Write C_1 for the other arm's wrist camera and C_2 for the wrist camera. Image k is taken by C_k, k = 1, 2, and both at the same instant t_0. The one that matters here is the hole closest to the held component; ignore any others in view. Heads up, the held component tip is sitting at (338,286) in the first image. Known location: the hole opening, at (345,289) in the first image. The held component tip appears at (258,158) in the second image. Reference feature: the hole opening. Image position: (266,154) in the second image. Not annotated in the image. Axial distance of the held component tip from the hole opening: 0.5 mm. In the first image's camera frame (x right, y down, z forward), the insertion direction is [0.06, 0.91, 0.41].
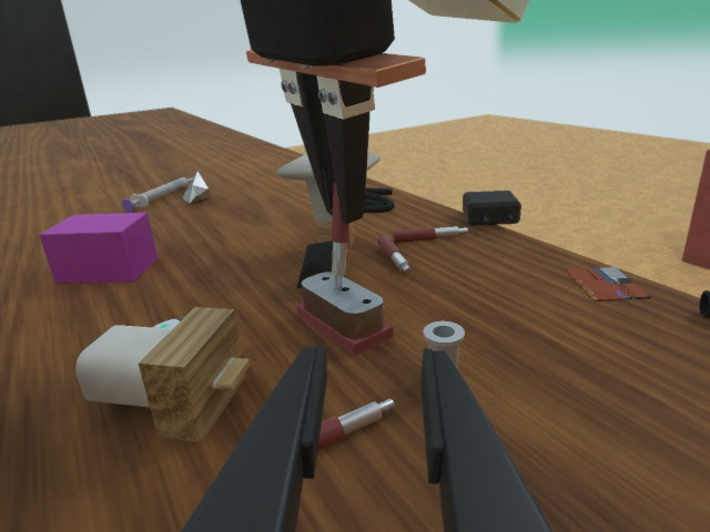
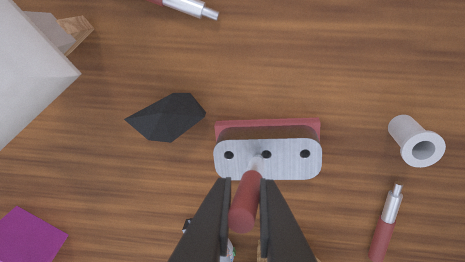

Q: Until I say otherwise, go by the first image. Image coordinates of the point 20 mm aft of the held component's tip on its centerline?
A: (339,250)

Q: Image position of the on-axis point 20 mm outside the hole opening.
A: (342,254)

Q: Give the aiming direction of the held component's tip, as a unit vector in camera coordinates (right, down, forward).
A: [-0.05, 0.96, 0.27]

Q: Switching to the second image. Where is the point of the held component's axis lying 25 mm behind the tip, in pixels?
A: (252,180)

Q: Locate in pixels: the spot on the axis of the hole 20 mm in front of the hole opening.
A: (265,178)

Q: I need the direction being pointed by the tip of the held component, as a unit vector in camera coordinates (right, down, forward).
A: [0.18, -0.26, 0.95]

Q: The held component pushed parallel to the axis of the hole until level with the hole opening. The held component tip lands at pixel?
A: (258,158)

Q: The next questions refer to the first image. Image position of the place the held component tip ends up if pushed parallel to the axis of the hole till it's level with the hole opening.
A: (338,287)

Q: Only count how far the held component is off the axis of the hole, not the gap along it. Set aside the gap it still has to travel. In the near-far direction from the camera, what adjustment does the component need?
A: Move it nearer the camera.

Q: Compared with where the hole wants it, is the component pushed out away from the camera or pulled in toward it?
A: Pushed out

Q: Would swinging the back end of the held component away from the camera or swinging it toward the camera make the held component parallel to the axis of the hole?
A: Toward

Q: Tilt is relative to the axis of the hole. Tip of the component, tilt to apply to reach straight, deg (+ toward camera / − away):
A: -8.6°

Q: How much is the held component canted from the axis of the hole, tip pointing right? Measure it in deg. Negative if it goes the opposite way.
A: -6.5

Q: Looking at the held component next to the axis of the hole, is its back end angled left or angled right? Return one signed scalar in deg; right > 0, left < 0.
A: 6.5

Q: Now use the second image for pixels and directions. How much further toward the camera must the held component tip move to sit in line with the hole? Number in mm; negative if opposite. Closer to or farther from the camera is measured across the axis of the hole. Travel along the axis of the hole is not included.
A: 2.1

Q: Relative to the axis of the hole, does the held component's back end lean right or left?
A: Left

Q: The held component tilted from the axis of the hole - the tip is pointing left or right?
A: Right
